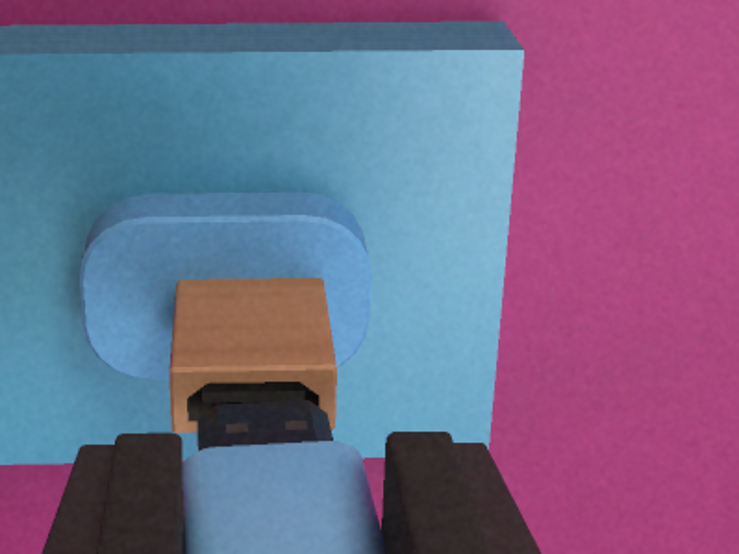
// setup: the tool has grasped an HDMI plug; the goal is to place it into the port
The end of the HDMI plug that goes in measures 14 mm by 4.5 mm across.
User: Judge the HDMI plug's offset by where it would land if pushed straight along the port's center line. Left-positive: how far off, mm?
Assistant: -1 mm

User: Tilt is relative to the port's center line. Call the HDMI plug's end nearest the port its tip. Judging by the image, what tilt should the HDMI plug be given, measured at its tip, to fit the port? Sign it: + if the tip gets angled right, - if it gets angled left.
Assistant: 4°
